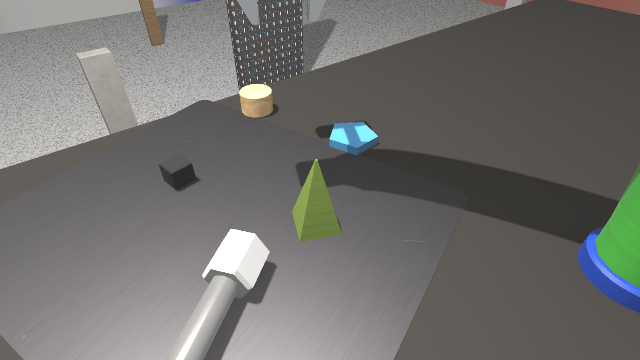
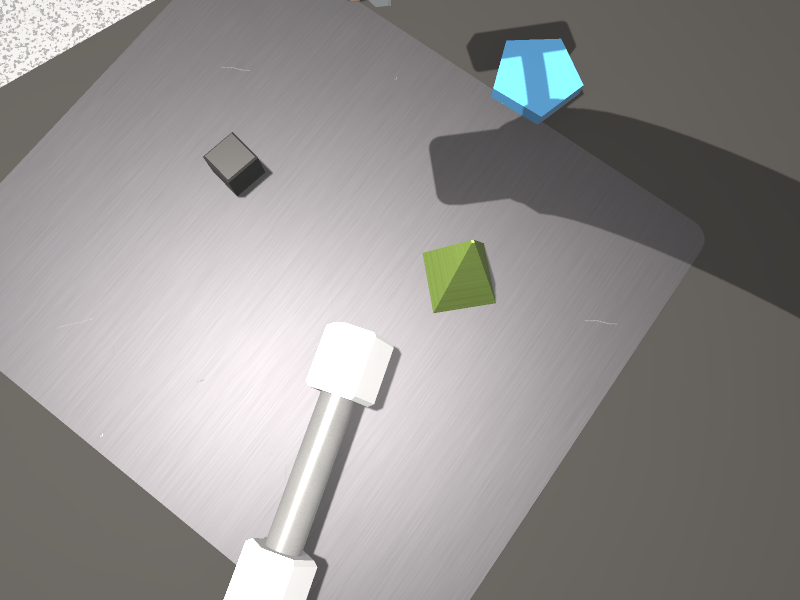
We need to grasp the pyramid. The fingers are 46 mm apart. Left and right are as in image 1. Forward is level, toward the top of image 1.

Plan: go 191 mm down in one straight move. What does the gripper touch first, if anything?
The table
